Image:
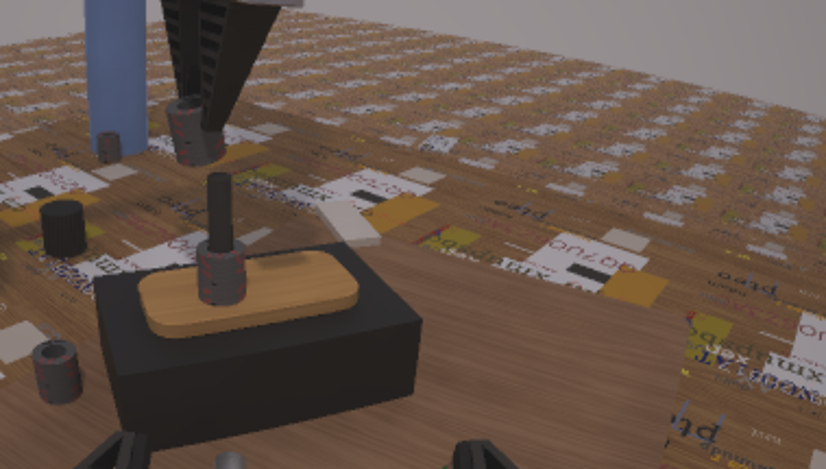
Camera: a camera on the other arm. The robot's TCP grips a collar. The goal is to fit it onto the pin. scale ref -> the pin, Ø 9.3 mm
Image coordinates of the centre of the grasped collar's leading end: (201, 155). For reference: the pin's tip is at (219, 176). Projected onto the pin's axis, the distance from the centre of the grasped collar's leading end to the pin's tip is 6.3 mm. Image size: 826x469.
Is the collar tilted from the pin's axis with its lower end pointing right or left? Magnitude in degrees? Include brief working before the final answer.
Lower end at (201, 155)
20 mm back along its center line: (191, 106)
If it were straight, that would be at (200, 103)
The difference has a component of 8.8 px left
At about 2.77 px/mm, that's 8.8 / 2.77 = 3.2 mm
Its top leans asin(3.2 / 20) = 9° that way, so its lower end points right
Final answer: right, 9°

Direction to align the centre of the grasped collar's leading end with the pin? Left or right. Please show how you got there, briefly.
Lower end at (201, 155), pin at (219, 176)
Gap along the axis ≈ 6.3 mm
Pushed straight on, it lands at (202, 171)
Its miss has a component of 17.3 px left
Scale that way ≈ 2.7 px/mm
Offset = 17.3 / 2.7 = 6.4 mm
Final answer: right

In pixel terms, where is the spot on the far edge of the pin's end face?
(219, 172)

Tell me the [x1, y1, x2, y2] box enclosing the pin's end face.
[206, 172, 232, 180]

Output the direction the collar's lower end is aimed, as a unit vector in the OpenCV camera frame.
[0.12, 0.87, 0.48]
